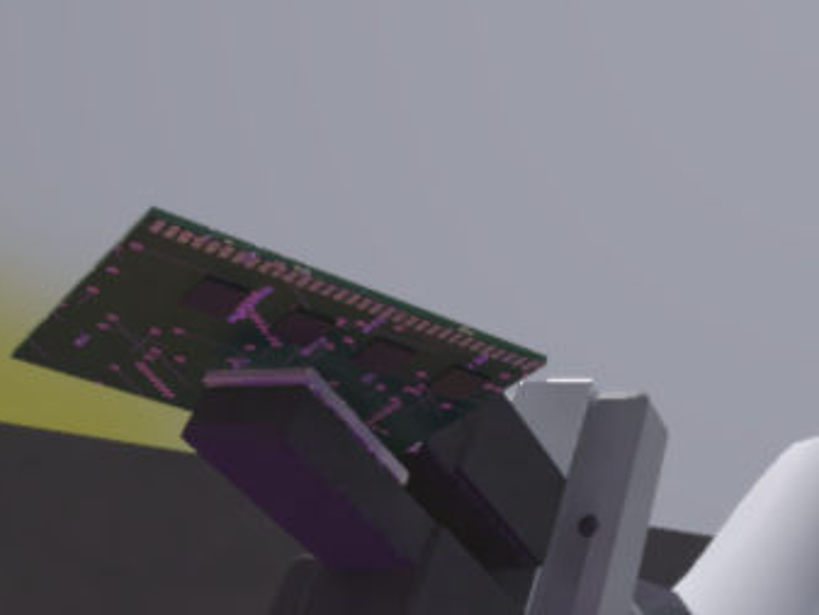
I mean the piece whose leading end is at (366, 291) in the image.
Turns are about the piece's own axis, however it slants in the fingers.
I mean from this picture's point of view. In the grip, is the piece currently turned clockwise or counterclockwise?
counterclockwise
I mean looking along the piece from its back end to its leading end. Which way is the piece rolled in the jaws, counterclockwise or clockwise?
clockwise
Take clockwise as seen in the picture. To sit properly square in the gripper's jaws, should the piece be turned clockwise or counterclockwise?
clockwise
